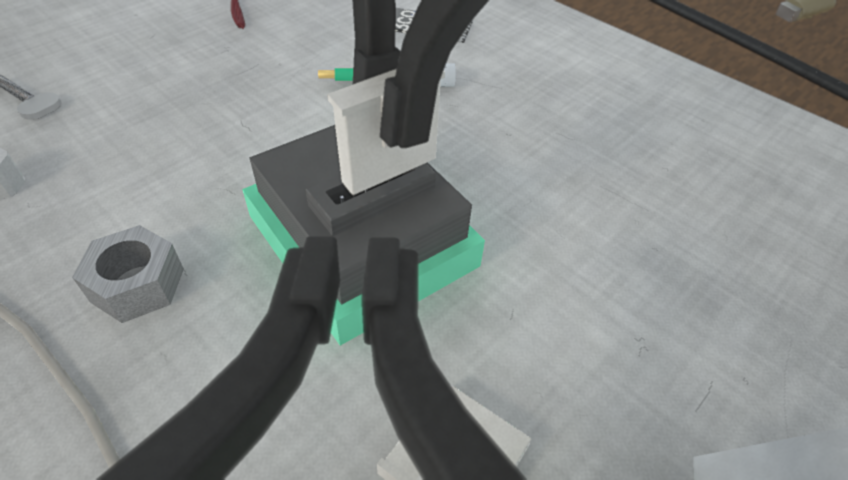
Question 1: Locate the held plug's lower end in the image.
(389, 169)

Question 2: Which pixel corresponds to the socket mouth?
(371, 180)

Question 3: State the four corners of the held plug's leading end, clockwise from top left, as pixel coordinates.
(341, 181), (424, 145), (436, 158), (352, 195)

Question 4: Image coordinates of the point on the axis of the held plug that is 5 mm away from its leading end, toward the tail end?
(389, 156)

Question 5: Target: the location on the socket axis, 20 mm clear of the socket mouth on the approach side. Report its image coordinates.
(369, 126)

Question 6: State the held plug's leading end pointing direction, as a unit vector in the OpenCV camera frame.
[-0.03, 0.63, 0.78]

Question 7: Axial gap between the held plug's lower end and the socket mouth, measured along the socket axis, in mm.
7.7 mm

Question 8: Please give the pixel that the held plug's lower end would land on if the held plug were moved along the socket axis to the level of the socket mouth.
(390, 189)

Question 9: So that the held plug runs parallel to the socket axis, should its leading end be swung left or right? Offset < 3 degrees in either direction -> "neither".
neither

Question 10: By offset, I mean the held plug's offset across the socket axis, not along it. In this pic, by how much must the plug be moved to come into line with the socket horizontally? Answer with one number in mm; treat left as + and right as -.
+5.5 mm

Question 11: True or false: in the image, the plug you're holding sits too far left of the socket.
False

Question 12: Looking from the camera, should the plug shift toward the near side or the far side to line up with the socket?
Far side

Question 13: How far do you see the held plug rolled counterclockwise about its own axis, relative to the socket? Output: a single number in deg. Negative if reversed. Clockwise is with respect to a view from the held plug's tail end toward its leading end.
-2
